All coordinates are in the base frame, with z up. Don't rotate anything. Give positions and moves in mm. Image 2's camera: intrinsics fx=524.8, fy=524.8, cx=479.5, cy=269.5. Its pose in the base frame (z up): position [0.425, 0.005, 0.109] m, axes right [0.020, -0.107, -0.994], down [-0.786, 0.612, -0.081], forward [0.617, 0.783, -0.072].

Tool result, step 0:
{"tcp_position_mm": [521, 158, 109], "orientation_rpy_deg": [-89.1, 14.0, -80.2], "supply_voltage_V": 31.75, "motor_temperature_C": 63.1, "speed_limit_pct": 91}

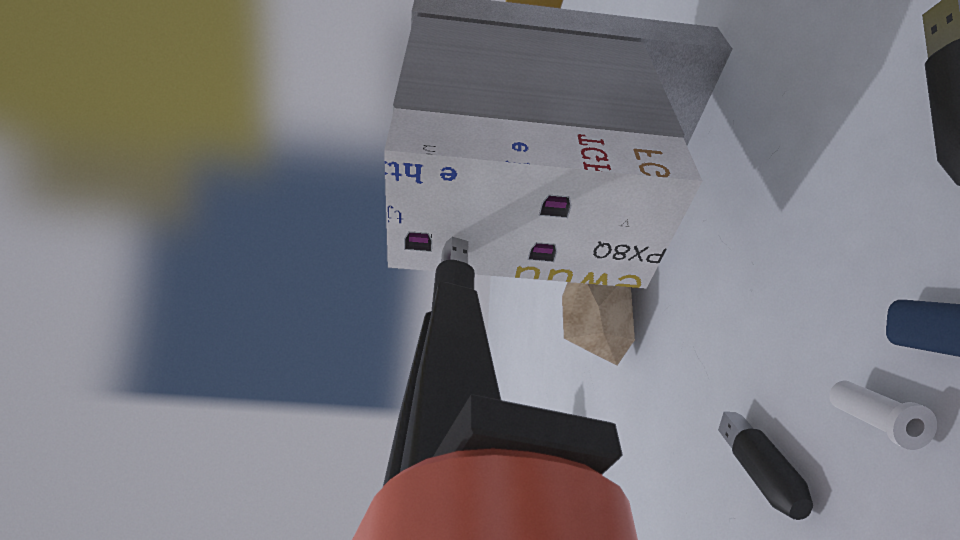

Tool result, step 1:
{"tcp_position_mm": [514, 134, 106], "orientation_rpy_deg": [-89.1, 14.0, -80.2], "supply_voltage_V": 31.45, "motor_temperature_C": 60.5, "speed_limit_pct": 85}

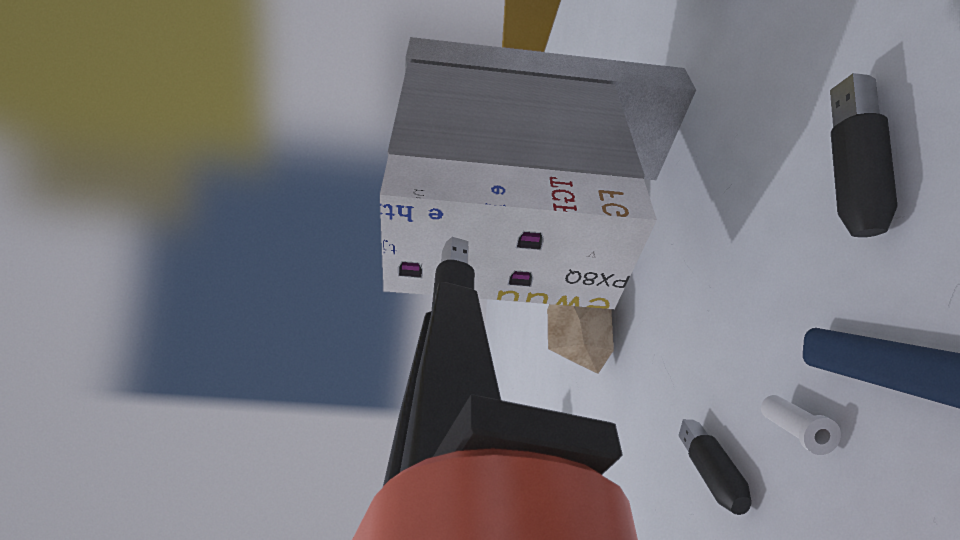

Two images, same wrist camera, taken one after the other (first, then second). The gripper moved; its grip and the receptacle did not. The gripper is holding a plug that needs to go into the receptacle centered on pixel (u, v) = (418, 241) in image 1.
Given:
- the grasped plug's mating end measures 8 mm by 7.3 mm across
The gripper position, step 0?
[521, 158, 109]
